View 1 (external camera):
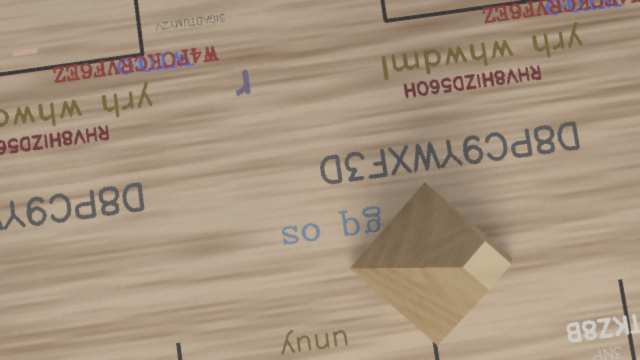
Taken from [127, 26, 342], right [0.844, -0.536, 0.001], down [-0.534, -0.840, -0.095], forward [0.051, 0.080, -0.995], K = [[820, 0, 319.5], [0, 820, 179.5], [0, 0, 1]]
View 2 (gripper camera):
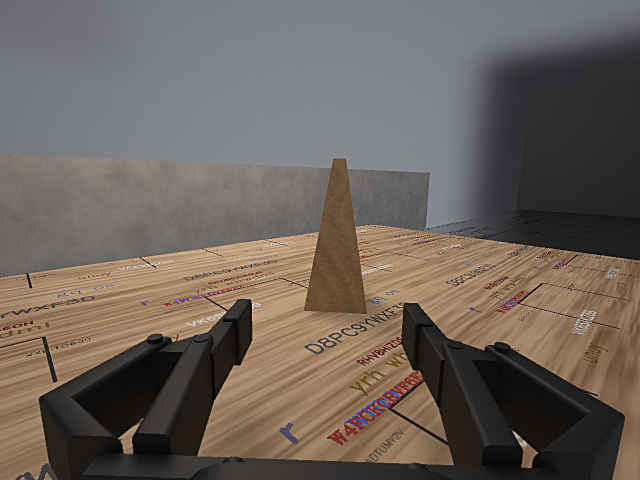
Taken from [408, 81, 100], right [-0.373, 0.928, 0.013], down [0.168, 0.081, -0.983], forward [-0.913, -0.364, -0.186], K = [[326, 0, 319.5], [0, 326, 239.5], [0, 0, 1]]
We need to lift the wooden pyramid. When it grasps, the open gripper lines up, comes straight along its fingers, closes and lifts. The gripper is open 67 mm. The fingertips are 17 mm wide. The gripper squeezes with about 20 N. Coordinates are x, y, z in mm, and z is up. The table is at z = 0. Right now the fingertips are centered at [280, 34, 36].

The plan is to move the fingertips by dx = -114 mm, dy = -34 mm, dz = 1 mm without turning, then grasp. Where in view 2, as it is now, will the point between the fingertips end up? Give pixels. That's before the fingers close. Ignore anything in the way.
[336, 257]

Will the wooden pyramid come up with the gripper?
Yes.

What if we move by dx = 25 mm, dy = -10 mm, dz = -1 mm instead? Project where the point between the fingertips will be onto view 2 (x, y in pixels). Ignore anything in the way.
[280, 344]

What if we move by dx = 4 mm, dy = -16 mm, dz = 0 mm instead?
[291, 319]

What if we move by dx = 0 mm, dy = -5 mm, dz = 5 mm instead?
[316, 308]
